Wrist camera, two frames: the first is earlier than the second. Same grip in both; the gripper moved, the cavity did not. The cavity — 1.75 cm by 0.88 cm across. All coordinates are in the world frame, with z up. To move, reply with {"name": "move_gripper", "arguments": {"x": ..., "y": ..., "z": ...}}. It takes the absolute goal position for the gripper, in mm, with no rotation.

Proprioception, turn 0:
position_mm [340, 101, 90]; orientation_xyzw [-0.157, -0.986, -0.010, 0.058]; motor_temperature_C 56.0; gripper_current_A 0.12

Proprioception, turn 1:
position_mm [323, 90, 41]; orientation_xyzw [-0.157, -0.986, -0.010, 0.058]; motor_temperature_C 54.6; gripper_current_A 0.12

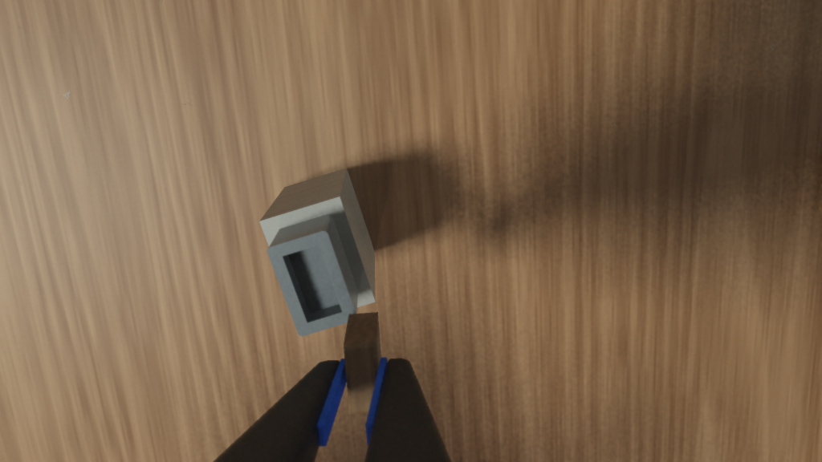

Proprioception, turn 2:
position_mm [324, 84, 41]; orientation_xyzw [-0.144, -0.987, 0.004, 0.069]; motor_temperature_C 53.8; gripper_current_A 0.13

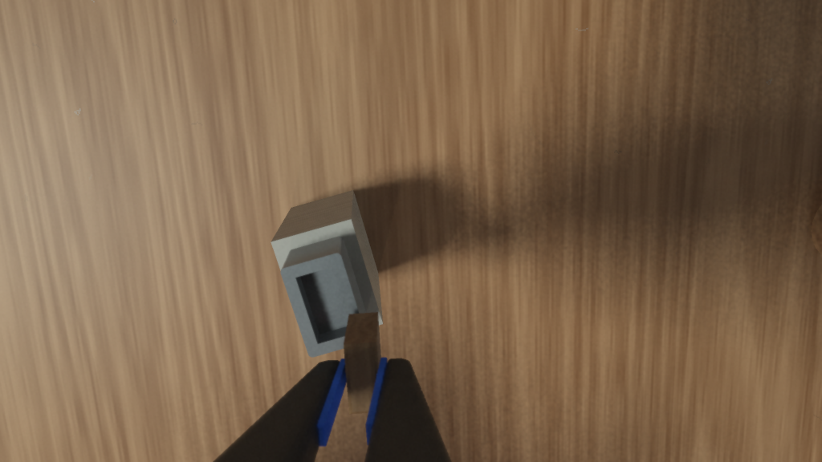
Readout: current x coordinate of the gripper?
324 mm
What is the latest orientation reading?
[-0.144, -0.987, 0.004, 0.069]
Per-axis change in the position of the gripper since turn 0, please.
[-16, -17, -49]
